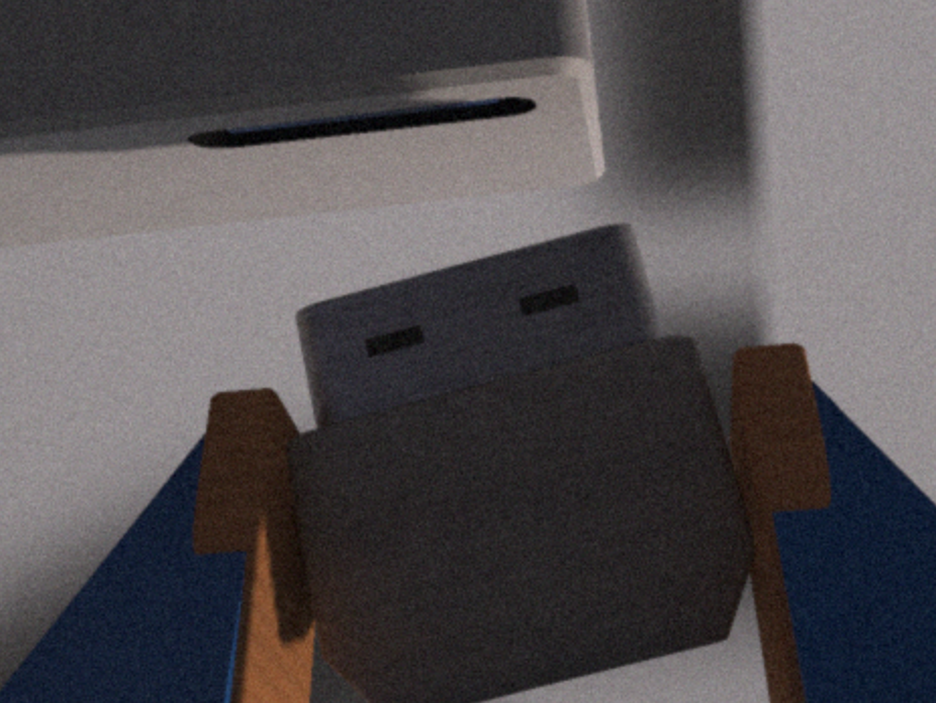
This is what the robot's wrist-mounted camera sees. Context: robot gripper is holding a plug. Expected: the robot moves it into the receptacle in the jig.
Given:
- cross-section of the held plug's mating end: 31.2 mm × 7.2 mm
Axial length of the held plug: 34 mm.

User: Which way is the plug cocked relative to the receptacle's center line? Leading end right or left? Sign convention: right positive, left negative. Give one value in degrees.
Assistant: -8

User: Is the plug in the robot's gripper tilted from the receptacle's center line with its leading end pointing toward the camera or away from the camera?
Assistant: Away
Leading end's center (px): (464, 271)
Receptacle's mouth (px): (361, 123)
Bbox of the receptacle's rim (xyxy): [188, 97, 537, 147]
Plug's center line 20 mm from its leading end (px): (518, 496)
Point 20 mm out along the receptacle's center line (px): (377, 346)
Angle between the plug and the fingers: 24°
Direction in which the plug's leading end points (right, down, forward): [-0.24, -0.92, 0.31]
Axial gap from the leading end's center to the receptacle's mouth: 14.0 mm
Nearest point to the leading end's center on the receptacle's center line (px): (373, 278)
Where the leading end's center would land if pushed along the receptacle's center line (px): (450, 119)
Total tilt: 11°
